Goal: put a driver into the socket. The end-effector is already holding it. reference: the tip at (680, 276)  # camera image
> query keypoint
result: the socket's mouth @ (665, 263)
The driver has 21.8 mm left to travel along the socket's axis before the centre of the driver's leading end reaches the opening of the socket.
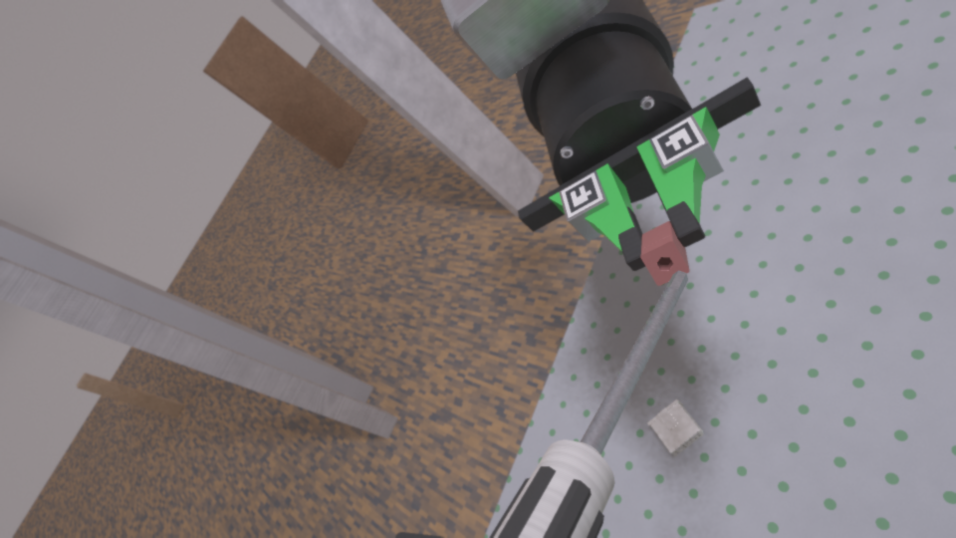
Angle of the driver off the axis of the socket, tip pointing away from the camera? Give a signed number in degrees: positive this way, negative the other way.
-5
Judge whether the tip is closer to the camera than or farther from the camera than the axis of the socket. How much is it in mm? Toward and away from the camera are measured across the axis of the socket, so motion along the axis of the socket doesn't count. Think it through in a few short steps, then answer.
Tip at (680, 276), socket at (665, 263)
Gap along the axis ≈ 21.8 mm
Pushed straight in, it lands at (677, 251)
Its miss has a component of 11.0 px closer to the camera
Scale that way ≈ 3.02 px/mm
Offset = 11.0 / 3.02 = 3.6 mm
=> Closer, 3.6 mm
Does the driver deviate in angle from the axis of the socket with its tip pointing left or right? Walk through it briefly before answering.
Tip at (680, 276)
50 mm back along its center line: (623, 386)
If it were straight, that would be at (693, 370)
The difference has a component of 73.0 px left
At about 5.31 px/mm, that's 73.0 / 5.31 = 13.7 mm
Its tail end leans asin(13.7 / 50) = 16° that way, so its tip points right
=> Right
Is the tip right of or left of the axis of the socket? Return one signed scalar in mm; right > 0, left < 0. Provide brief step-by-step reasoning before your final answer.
Tip at (680, 276), socket at (665, 263)
Gap along the axis ≈ 21.8 mm
Pushed straight in, it lands at (677, 251)
Its miss has a component of 13.5 px right
Scale that way ≈ 3.39 px/mm
Offset = 13.5 / 3.39 = 4.0 mm
=> 4.0
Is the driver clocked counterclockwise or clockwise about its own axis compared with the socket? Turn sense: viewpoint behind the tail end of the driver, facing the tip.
Clockwise
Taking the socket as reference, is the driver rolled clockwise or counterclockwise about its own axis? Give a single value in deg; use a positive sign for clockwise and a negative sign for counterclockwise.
14
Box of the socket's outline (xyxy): [657, 257, 672, 270]
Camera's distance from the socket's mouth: 17.8 cm
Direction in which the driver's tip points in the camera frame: [0.52, -0.42, 0.75]
